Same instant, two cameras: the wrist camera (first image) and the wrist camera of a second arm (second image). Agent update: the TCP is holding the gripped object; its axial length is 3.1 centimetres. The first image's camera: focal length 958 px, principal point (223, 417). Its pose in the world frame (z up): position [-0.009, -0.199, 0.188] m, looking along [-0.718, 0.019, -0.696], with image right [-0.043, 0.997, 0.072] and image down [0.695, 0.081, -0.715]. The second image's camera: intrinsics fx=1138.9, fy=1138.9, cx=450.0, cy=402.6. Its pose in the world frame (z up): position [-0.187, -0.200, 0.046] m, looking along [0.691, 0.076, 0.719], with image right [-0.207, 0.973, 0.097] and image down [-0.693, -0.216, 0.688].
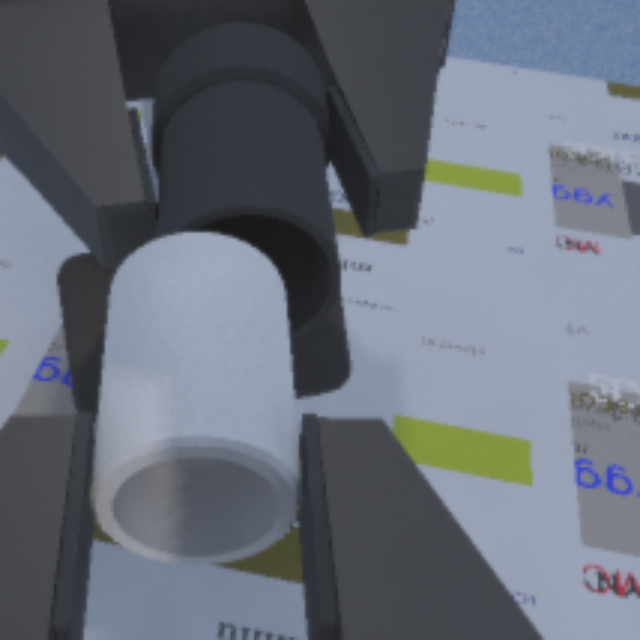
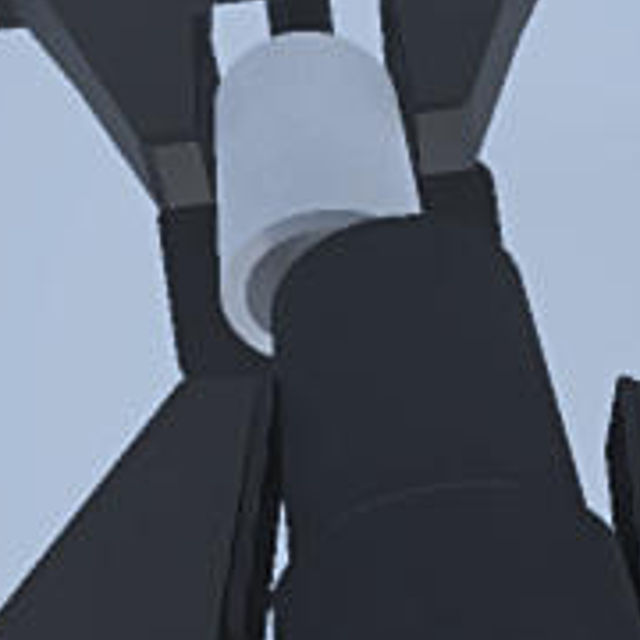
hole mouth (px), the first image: (247, 283)
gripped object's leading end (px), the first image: (198, 302)
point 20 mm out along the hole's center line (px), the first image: (252, 398)
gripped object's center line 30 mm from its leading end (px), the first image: (196, 505)
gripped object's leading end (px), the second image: (329, 292)
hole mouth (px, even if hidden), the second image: (399, 314)
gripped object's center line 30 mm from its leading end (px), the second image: (307, 113)
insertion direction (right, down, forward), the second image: [0.15, 0.75, -0.64]
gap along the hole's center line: 7.1 mm
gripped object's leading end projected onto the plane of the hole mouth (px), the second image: (336, 344)
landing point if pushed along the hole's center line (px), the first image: (198, 264)

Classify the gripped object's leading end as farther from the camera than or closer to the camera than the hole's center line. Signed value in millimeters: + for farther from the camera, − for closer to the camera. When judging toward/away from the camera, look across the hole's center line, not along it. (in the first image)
-3.2

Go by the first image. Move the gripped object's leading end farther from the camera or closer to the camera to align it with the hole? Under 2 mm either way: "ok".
farther

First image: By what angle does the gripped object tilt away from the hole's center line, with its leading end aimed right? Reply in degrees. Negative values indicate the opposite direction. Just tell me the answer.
0

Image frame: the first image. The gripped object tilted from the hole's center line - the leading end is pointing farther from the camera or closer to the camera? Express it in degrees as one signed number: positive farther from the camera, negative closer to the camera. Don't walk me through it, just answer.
0

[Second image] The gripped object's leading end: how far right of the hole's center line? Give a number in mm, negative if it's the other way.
-6.2

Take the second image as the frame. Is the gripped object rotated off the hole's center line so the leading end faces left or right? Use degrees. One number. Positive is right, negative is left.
0
